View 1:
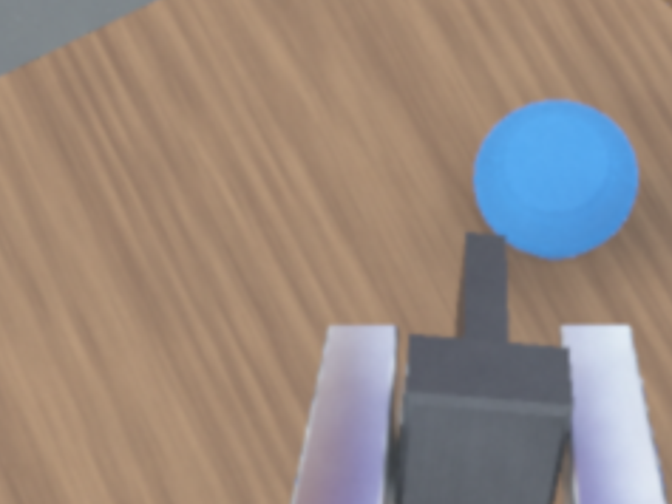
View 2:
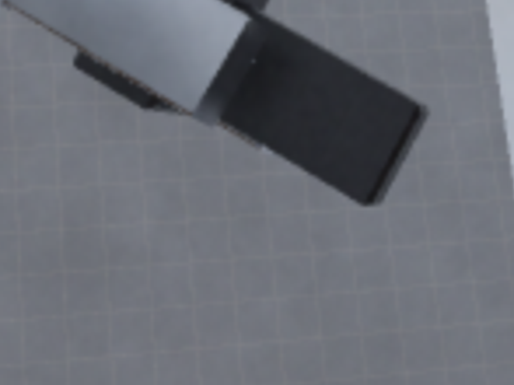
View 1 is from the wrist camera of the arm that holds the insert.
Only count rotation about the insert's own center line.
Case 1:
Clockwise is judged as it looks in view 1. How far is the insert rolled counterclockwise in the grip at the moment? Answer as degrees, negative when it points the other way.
-6
